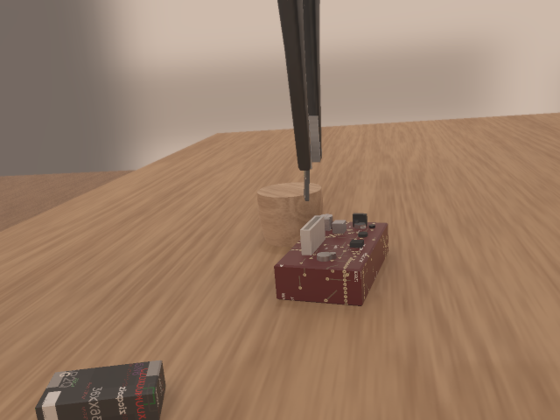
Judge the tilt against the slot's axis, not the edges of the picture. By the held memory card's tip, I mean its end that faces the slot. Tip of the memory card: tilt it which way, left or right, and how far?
5° to the right

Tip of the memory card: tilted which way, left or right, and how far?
5° to the left

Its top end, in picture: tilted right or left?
right

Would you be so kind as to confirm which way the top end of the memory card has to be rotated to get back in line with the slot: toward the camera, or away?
Toward

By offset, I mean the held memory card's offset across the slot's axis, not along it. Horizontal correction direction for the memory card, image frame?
right

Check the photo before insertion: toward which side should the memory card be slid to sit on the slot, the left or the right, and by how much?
The right, 2.5 mm
